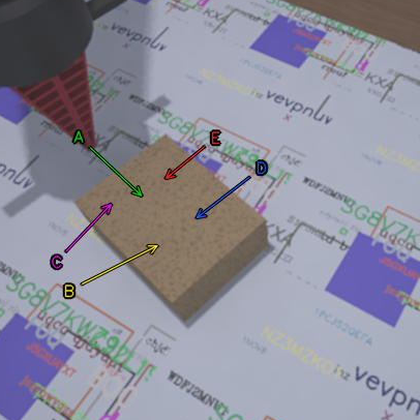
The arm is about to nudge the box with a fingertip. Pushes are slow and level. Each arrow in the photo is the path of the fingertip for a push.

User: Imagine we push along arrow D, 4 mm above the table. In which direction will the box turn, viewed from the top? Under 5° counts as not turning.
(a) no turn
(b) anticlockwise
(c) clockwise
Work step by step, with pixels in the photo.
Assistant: The push goes from (249, 177) to (196, 217).
In the photo, it goes mostly left.
The center of mass is at (174, 224). Projected to the push's height, it's at (179, 234).
The push's line passes through the center of mass.
Pushing left, through the center of mass, slides it with almost no turn.
Answer: a
